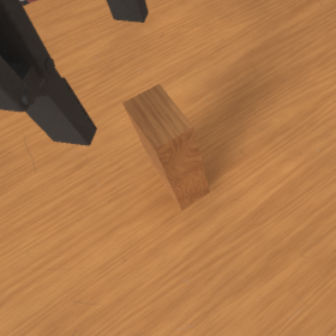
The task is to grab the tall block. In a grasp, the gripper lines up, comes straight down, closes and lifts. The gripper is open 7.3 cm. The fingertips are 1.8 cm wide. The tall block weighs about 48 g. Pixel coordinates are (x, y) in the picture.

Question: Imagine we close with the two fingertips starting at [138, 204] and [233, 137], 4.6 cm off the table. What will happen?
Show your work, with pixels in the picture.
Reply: Way in: clear.
The fingers overlap it by 4.0 cm from their tips.
Width at the pads: 2.3 cm
Once gripped, the pads press on it head-on.
Weight: about 48 g
Center of mass: [171, 153], 1.7 cm horizontally from the middle of where it's gripped
The pads can hold that.
Answer: It's held firmly, and lifts cleanly.
